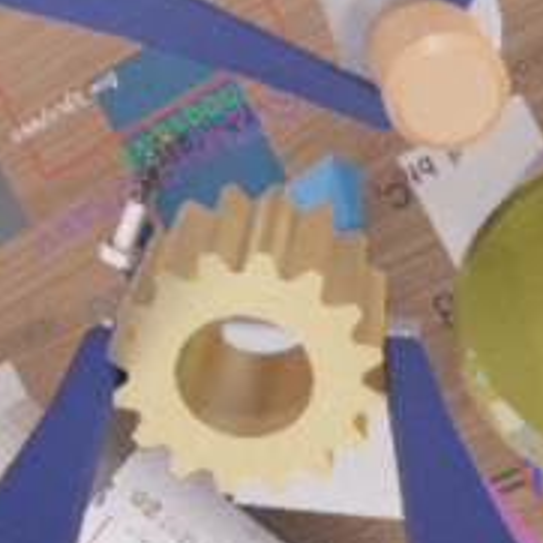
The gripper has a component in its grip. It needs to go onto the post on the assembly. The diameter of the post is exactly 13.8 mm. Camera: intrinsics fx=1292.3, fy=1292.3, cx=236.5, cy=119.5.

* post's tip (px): (449, 97)
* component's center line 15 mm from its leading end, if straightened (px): (266, 368)
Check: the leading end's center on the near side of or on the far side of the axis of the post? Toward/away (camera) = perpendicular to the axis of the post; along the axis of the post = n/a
far side
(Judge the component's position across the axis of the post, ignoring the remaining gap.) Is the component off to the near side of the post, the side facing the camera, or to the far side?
far
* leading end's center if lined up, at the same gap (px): (452, 103)
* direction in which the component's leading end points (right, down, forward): [0.12, -0.34, 0.93]
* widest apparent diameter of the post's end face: 99 px
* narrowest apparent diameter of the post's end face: 91 px
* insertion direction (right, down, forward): [-0.02, -0.36, 0.93]
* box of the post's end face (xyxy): [400, 50, 498, 142]
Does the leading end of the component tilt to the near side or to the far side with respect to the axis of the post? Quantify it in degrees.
far side, 3 degrees
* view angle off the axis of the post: 22 degrees
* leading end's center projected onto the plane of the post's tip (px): (260, 288)
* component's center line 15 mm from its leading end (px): (246, 366)
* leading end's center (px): (261, 297)
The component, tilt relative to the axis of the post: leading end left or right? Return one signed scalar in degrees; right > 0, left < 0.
7
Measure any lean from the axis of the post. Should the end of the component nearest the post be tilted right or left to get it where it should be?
left
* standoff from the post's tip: 2.0 mm
